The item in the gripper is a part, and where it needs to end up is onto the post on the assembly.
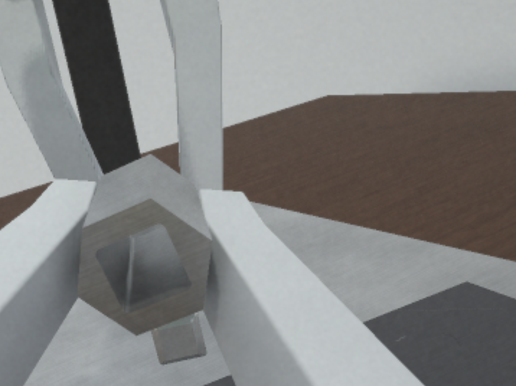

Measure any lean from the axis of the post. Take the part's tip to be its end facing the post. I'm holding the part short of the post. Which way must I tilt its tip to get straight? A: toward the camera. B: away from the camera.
B

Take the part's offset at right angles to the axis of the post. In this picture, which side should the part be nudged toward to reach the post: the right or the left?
It should be nudged toward the right.

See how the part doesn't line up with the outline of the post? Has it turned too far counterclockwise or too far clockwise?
counterclockwise

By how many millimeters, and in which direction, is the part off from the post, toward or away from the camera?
36.7 mm toward the camera

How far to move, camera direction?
36.7 mm away from the camera.

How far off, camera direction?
36.7 mm too close to the camera.
